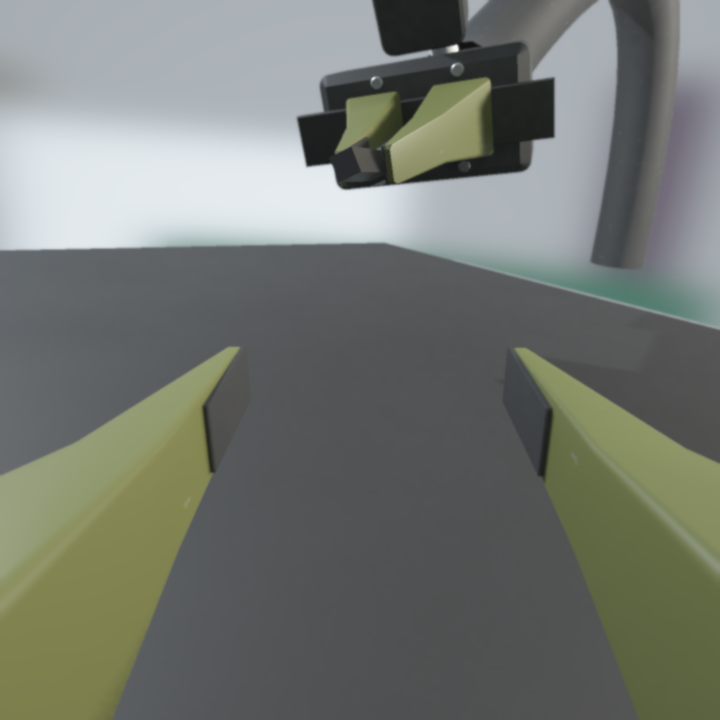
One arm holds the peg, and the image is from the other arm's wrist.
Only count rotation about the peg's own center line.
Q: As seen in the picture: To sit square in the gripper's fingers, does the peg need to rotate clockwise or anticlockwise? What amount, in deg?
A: clockwise, 17°

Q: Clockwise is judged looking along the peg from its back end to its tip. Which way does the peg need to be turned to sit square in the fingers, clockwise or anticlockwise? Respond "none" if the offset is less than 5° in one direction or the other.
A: anticlockwise

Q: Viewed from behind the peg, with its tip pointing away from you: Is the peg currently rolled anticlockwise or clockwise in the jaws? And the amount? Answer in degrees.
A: clockwise, 17°

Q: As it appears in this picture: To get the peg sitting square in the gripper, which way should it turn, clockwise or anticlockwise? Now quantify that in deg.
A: clockwise, 17°
